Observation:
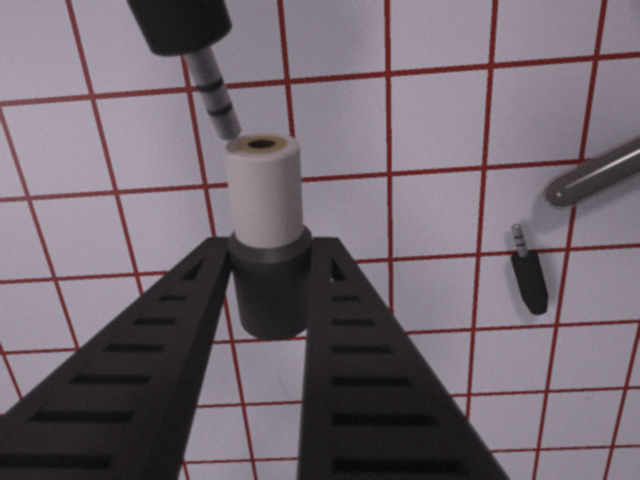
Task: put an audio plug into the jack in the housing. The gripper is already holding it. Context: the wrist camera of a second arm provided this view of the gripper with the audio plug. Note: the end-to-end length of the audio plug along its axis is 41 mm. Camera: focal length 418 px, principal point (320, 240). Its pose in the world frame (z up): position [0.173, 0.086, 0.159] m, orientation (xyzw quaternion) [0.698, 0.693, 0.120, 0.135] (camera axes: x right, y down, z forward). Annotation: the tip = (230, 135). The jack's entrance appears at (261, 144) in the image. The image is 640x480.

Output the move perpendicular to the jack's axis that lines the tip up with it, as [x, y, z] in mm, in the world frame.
[-0.6, 3.8, -2.9]
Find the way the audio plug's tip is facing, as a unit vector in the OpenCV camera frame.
[0.17, 0.65, 0.74]
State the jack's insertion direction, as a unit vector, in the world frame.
[0.98, 0.00, -0.21]
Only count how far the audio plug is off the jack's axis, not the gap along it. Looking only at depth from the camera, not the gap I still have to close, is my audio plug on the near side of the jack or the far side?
It's on the near side.
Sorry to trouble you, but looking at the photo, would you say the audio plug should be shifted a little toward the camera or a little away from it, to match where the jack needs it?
away
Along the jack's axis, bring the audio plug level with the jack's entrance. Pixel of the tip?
(233, 151)
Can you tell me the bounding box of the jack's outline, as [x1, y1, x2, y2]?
[247, 139, 275, 149]
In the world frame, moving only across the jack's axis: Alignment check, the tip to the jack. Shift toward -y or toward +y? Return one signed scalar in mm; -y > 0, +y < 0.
-4
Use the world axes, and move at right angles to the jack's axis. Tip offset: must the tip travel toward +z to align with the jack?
No
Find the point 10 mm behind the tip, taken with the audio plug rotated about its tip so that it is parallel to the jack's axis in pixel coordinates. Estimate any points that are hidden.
(220, 59)
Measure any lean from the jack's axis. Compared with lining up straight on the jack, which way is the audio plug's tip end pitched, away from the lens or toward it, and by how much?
Away from the lens, 14°
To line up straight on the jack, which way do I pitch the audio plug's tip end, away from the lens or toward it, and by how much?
Toward the lens, 14°
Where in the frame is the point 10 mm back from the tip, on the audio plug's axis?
(204, 68)
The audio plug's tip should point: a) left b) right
a
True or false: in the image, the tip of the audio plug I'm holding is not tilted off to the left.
True
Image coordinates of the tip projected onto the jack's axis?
(260, 128)
